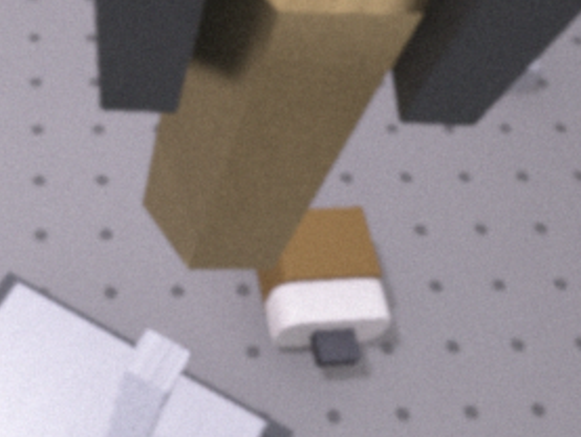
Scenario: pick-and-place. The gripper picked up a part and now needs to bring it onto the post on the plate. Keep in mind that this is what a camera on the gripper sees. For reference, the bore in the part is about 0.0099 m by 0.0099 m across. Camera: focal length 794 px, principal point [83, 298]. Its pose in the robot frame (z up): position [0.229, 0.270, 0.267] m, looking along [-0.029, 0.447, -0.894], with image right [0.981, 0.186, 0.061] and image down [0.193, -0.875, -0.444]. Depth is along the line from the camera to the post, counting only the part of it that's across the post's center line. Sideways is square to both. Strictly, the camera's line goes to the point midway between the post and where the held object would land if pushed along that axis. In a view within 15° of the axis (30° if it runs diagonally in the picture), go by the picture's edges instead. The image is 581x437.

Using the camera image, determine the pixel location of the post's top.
[157, 360]
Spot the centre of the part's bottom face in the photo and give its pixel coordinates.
[223, 206]
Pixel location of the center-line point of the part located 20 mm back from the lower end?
[262, 106]
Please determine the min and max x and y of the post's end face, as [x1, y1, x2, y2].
[123, 328, 191, 393]
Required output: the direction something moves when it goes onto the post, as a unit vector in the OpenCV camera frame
[-0.06, 0.44, 0.89]
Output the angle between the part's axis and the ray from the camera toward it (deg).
32
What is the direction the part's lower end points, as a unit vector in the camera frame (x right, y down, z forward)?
[-0.04, 0.40, 0.92]
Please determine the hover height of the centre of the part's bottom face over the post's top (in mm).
54.5
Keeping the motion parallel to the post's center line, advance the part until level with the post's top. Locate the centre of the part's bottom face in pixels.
[160, 366]
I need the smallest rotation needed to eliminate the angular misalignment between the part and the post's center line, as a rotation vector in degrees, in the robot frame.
[-3, 1, 0]
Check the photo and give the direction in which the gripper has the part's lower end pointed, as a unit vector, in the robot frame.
[0.02, 0.05, -1.00]
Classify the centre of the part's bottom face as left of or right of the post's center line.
right
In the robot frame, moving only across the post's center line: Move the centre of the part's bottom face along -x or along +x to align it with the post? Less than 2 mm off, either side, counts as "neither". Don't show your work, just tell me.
neither
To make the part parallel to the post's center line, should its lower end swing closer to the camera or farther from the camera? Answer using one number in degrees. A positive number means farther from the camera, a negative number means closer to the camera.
-3
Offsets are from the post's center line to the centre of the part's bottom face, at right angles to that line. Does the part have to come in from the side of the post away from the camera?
No
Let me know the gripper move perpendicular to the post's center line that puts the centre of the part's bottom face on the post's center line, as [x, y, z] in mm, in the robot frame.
[-0.6, 1.1, 0.0]
